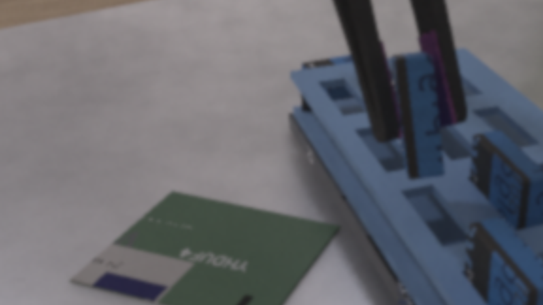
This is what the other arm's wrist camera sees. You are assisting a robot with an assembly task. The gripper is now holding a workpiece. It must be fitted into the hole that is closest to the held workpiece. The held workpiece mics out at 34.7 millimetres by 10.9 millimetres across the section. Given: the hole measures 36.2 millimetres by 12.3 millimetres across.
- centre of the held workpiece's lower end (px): [422, 168]
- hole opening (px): [437, 213]
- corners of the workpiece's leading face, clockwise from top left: [405, 161], [433, 158], [442, 176], [410, 179]
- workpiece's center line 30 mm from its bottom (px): [411, 73]
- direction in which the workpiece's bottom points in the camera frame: [0.11, 0.97, 0.21]
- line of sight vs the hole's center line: 57°
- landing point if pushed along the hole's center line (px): [421, 217]
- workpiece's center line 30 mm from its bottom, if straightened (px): [425, 80]
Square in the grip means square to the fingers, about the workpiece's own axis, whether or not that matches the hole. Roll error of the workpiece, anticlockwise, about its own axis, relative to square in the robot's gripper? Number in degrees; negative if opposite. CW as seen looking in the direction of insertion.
-25
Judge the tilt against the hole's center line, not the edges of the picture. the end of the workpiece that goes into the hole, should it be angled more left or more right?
left
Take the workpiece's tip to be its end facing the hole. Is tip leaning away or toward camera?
toward
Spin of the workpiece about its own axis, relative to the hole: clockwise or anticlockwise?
clockwise
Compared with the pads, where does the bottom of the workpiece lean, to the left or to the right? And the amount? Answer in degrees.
left, 4°
